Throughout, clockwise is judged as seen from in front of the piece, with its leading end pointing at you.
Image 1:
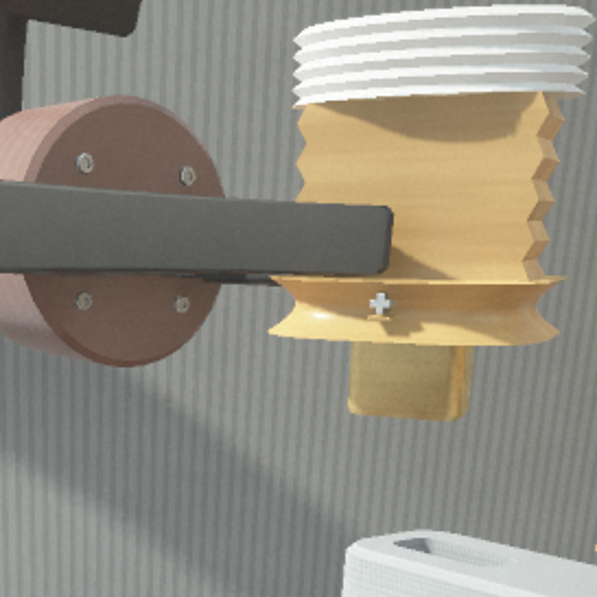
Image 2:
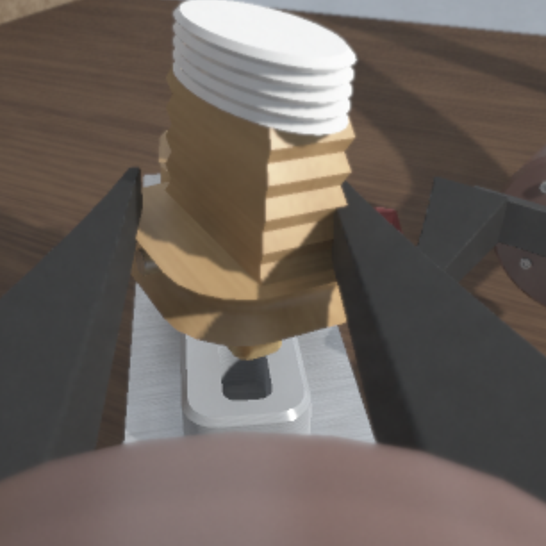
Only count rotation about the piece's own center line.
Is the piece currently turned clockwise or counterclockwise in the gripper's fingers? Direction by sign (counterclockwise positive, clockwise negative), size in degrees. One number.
-27
